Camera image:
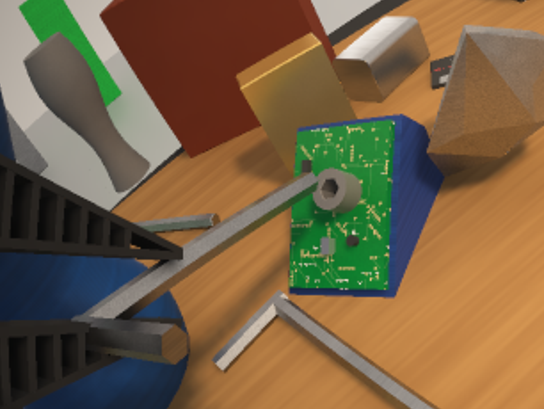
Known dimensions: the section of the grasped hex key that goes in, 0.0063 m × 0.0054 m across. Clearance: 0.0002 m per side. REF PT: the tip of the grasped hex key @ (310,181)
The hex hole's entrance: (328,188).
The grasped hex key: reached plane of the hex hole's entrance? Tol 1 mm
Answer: no

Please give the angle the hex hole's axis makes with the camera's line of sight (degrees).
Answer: 37 degrees

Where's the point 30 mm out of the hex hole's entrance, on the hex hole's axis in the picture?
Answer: (262,171)

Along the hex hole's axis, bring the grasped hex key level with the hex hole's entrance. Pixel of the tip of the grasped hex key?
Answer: (335,187)

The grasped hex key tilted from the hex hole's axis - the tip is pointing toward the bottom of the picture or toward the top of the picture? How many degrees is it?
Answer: up, 27 degrees

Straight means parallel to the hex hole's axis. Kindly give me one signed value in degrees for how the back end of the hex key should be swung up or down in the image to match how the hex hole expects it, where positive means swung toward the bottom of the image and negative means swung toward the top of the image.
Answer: -27°

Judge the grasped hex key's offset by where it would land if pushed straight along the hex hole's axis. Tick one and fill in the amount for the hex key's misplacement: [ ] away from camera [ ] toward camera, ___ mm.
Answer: Toward camera, 2.4 mm

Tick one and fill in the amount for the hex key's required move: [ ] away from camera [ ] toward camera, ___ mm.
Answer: Away from camera, 2.4 mm

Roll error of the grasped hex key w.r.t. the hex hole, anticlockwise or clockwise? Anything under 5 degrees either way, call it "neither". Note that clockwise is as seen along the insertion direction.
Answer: neither
